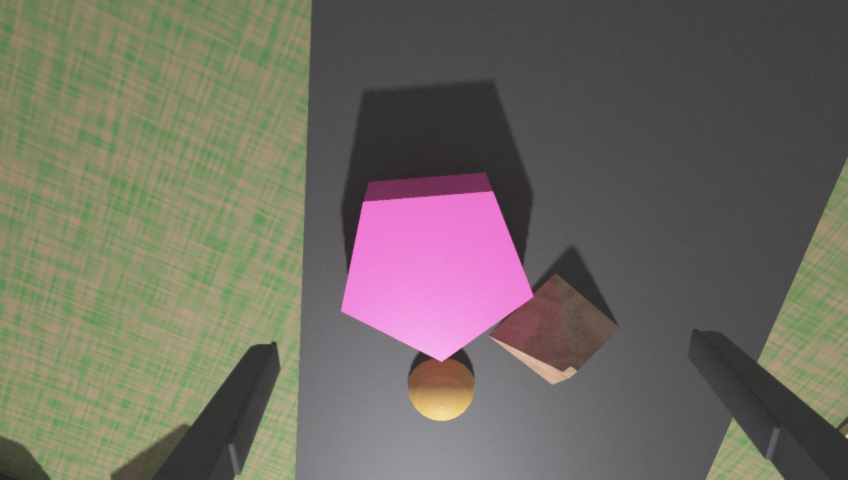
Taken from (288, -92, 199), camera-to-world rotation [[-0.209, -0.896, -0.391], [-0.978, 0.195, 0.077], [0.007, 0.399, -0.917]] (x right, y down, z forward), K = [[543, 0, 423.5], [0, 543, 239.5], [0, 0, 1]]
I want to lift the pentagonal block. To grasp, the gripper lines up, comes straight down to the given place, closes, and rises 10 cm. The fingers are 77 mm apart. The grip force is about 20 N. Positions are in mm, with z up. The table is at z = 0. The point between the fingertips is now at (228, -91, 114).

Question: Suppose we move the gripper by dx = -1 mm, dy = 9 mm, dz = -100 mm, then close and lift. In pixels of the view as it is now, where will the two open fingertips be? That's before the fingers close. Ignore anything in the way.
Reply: (322, 196) and (536, 189)

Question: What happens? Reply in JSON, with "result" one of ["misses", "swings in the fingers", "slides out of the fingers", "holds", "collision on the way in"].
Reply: {"result": "holds"}
